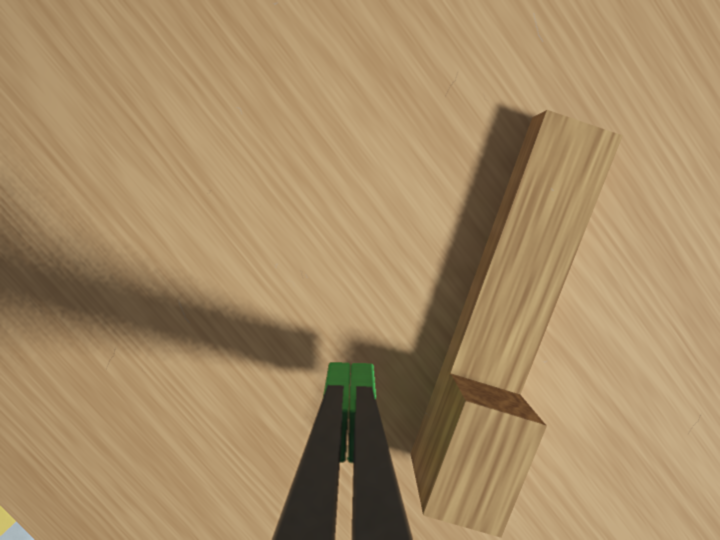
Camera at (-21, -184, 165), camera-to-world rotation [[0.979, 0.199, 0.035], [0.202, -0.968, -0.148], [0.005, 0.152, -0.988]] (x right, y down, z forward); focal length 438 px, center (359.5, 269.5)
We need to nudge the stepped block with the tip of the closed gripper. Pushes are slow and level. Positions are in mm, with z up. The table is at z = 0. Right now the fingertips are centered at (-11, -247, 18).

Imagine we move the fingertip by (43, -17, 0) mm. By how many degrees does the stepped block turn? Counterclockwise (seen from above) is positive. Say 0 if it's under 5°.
15

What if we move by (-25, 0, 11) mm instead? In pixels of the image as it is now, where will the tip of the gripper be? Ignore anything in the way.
(274, 383)
